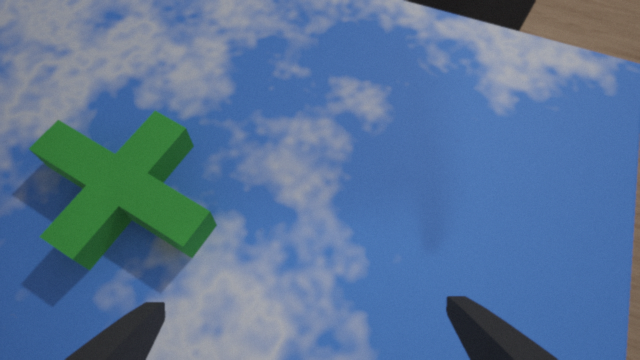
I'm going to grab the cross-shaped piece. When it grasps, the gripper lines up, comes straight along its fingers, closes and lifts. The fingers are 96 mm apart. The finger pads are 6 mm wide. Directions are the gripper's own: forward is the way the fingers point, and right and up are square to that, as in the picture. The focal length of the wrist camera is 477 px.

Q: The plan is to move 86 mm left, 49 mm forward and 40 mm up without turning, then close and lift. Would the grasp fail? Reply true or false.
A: false

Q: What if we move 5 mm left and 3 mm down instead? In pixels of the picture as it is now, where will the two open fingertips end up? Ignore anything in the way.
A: [150, 317] and [431, 311]

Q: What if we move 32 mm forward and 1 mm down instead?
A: [187, 277] and [423, 273]

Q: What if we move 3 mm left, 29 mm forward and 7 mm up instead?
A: [179, 262] and [419, 258]

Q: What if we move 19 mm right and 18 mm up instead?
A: [218, 257] and [502, 252]

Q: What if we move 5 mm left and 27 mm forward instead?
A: [171, 280] and [412, 275]

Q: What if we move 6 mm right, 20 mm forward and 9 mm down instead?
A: [197, 307] and [445, 302]
